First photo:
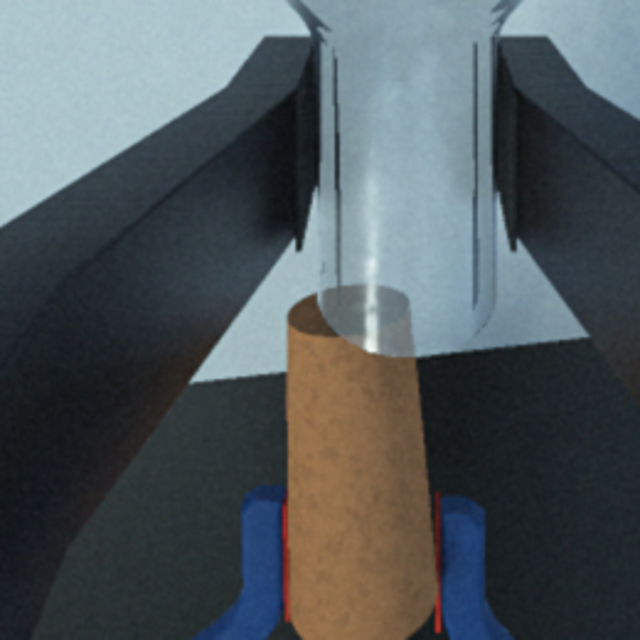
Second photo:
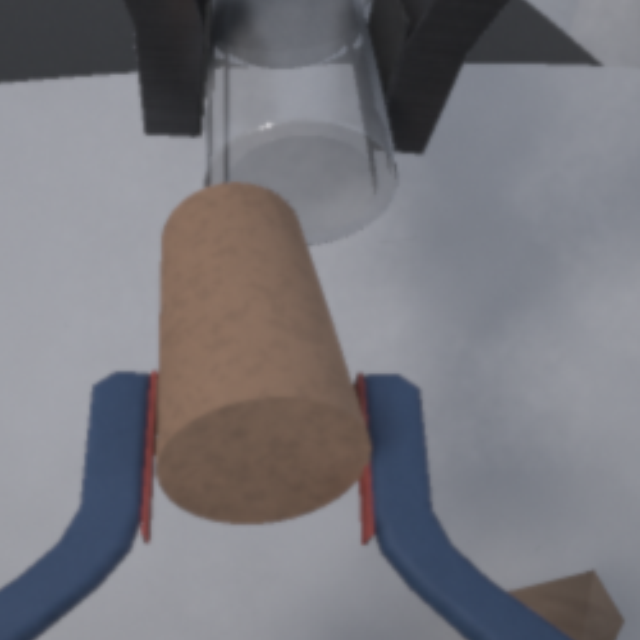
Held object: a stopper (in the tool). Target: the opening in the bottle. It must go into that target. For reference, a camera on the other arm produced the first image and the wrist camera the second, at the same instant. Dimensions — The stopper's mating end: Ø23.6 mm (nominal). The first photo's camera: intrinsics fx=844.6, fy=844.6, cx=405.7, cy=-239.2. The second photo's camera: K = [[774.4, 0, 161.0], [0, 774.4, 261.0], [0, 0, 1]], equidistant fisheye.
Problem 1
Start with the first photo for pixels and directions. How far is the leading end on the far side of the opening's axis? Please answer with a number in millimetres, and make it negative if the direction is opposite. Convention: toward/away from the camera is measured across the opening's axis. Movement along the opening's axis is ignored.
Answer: 5.5

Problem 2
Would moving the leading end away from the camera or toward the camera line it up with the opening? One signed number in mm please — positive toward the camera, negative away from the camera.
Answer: 5.5

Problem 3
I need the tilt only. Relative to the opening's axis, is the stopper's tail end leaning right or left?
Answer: right

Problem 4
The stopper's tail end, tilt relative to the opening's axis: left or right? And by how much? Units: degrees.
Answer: right, 3°

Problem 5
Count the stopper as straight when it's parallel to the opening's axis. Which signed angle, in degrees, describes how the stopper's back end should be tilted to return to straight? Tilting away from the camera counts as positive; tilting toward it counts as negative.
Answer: +17°

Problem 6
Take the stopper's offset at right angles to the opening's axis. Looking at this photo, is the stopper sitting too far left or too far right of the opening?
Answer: It's sitting too far left.

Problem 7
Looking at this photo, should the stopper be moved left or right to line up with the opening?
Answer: It should be moved right.

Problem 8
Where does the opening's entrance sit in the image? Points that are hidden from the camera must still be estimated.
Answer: (407, 289)

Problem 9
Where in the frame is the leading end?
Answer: (348, 308)

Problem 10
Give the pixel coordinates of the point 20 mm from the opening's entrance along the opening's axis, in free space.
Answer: (408, 398)

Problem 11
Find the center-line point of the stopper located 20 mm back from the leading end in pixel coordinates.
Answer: (355, 436)

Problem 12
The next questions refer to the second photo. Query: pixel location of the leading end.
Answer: (231, 241)

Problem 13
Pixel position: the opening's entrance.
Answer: (301, 189)

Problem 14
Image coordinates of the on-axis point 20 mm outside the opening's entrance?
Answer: (309, 296)

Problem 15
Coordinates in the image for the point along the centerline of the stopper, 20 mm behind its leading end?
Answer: (245, 330)

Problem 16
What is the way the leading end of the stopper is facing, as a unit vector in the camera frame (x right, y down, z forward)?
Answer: [-0.02, -0.62, 0.78]

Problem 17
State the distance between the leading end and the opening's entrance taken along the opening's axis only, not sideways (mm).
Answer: 7.2 mm

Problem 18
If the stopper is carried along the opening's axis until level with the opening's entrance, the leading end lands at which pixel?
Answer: (231, 205)

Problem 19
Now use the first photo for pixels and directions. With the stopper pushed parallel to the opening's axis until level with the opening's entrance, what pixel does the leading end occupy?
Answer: (348, 270)

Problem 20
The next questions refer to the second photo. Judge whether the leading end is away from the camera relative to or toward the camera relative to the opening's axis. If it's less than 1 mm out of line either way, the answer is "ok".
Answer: away
